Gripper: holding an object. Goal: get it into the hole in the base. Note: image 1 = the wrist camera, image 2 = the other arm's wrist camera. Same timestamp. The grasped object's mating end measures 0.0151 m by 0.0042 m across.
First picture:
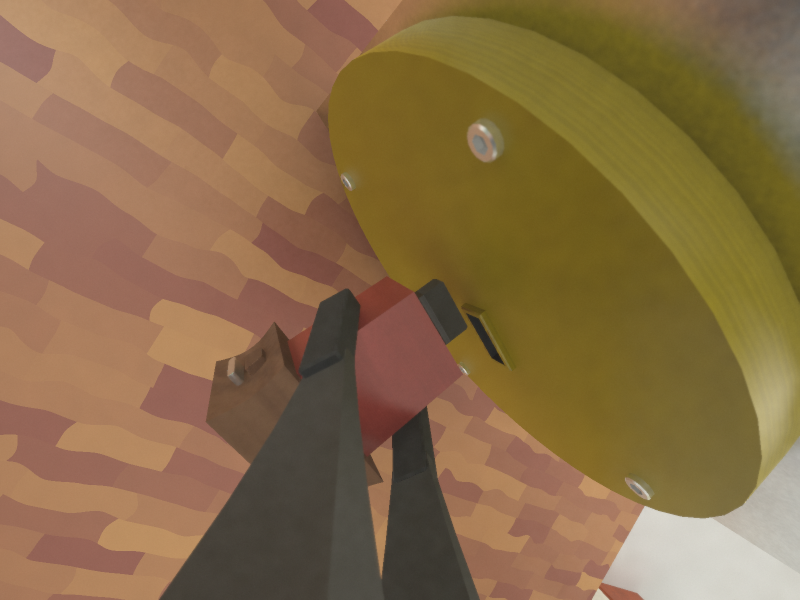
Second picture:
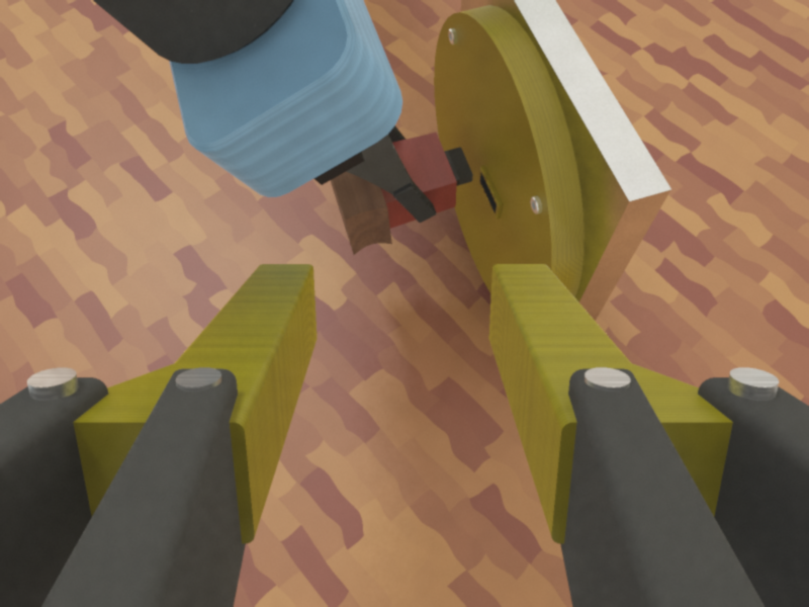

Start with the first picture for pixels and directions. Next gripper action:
Swing the object's rear end 2° toward the bottom of the picture, pivoting on its tip. Move the object 12.9 mm toward the bottom of the picture and 9.1 mm further from the camera. Then slide it straight in.

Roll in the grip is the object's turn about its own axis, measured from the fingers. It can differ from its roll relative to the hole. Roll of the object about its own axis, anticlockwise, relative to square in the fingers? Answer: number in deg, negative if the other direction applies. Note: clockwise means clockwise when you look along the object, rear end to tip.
0

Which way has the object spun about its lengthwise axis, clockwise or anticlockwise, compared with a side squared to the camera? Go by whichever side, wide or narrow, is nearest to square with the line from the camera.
Clockwise

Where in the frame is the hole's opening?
x=485, y=339

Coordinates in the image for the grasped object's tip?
x=452, y=302

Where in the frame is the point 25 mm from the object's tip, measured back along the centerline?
x=372, y=362

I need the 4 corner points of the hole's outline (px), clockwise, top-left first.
x=465, y=312, x=478, y=318, x=505, y=365, x=491, y=358

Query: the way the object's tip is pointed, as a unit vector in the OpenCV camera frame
[0.80, -0.58, 0.16]

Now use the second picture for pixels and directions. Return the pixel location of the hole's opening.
x=488, y=192

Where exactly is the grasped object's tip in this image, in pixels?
x=467, y=163

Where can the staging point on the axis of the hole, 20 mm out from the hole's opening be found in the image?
x=441, y=205

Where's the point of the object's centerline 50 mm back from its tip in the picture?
x=350, y=197

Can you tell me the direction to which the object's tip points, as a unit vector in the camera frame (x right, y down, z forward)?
[0.95, -0.29, 0.08]

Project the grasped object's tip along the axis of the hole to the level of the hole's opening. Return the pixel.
x=474, y=161

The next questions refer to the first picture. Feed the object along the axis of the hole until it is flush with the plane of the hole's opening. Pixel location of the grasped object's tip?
x=461, y=295

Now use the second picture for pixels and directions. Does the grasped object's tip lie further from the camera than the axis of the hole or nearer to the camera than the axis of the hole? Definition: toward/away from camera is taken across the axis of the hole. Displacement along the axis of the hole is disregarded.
Further
